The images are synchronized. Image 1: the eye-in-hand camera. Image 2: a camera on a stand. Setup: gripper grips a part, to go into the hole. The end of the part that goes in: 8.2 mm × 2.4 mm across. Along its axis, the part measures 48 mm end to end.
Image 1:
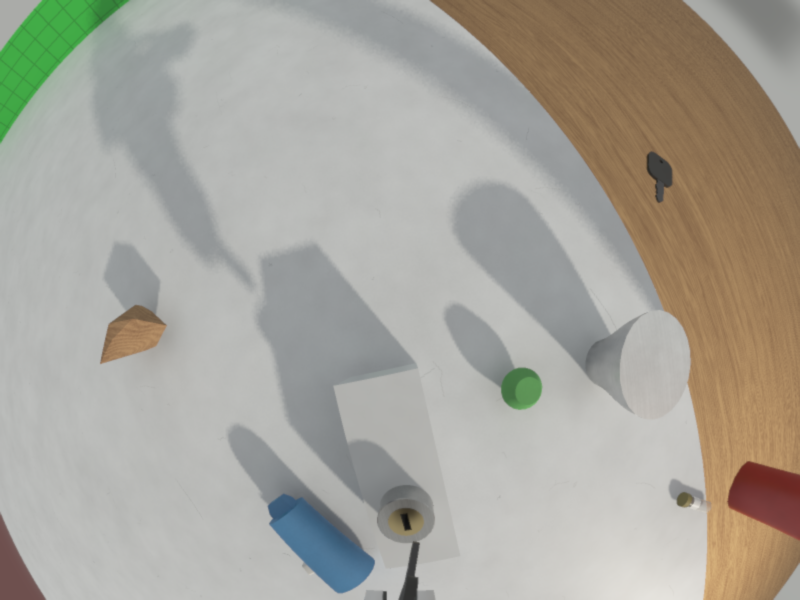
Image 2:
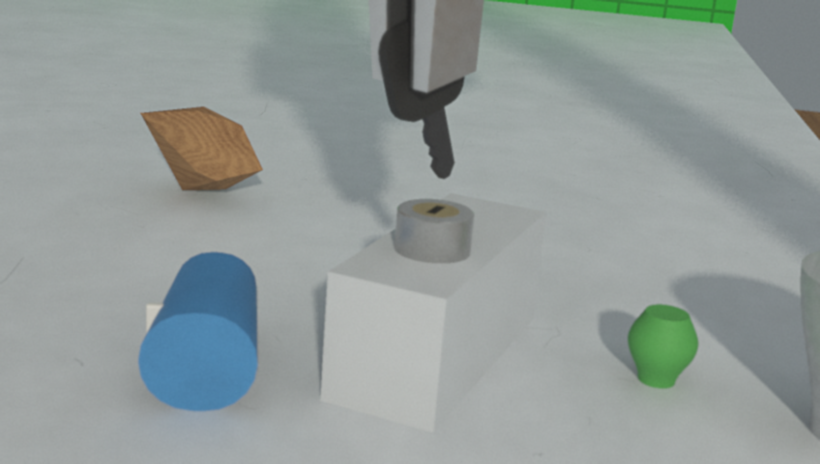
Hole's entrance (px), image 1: [406, 522]
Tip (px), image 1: [415, 543]
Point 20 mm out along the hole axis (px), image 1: [405, 550]
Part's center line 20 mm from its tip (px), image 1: [408, 586]
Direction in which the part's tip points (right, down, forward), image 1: [0.16, -0.13, 0.98]
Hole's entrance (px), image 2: [435, 209]
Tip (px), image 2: [444, 177]
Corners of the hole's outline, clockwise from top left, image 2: [425, 212], [436, 205], [445, 207], [435, 214]
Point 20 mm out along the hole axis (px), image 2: [441, 144]
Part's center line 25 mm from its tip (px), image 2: [428, 97]
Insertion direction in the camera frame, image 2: [-0.08, 0.94, 0.32]
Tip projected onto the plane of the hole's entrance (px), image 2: [440, 214]
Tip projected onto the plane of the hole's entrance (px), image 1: [415, 527]
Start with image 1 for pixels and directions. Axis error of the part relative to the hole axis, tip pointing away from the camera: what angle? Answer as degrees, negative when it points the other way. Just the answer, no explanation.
-16
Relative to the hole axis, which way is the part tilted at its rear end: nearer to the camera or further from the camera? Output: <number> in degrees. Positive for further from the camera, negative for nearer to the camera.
16
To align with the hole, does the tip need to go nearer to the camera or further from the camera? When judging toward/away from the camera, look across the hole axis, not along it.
Nearer
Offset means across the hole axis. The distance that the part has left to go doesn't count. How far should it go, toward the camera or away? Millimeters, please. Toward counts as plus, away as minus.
+3.0 mm
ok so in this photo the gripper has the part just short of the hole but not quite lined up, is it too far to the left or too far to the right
too far to the right
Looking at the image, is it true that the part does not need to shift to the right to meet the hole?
Yes
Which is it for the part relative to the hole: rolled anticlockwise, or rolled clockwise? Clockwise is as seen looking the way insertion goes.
Clockwise
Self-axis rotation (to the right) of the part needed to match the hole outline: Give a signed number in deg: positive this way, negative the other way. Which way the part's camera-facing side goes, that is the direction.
-22
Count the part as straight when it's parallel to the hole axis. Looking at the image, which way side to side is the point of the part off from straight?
Right
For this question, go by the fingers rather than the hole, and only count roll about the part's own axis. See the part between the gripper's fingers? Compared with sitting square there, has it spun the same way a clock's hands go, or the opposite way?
It has spun the same way as a clock's hands, by 8°.
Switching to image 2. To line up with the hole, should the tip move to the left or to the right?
Left
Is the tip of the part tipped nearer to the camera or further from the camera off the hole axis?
Further
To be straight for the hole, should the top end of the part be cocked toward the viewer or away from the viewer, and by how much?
Away from the viewer, 10°
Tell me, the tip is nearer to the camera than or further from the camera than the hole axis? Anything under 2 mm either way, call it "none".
Nearer
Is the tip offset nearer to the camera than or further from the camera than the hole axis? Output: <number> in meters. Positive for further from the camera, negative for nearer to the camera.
-0.0045
